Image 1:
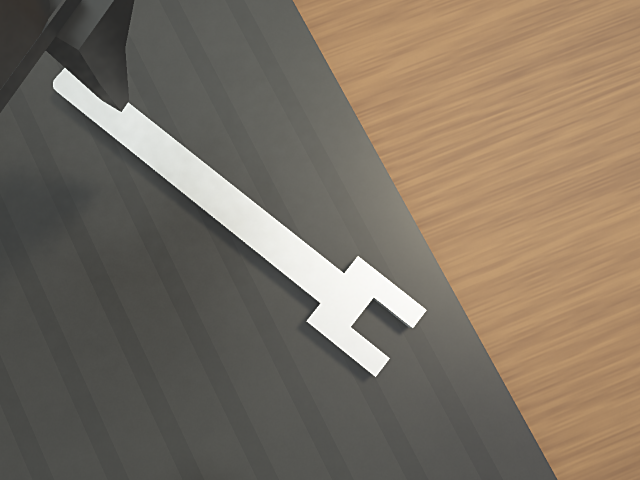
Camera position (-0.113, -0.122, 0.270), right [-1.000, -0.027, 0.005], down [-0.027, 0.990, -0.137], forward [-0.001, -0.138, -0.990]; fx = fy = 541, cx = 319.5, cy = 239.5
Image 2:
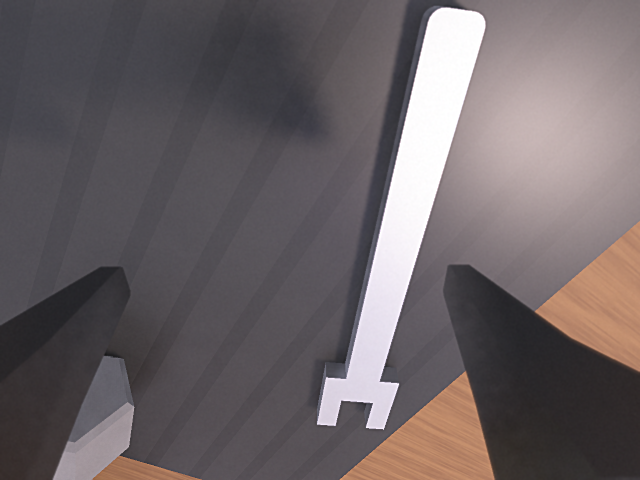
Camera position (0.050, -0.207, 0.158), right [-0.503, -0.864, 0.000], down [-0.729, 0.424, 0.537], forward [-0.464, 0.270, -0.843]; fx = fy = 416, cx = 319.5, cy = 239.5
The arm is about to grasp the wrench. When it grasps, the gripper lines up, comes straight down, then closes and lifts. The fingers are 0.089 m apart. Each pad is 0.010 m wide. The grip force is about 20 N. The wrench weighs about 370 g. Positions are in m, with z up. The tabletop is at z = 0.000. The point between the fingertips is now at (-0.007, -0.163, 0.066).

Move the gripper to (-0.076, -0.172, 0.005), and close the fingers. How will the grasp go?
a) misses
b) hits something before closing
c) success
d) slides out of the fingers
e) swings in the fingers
c

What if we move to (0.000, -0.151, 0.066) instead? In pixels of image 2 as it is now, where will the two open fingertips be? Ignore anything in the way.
(77, 280) and (395, 278)

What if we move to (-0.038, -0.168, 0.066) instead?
(209, 340) and (496, 339)

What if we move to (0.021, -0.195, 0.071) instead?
(132, 147) and (544, 144)

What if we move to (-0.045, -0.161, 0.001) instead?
(239, 249) and (436, 248)
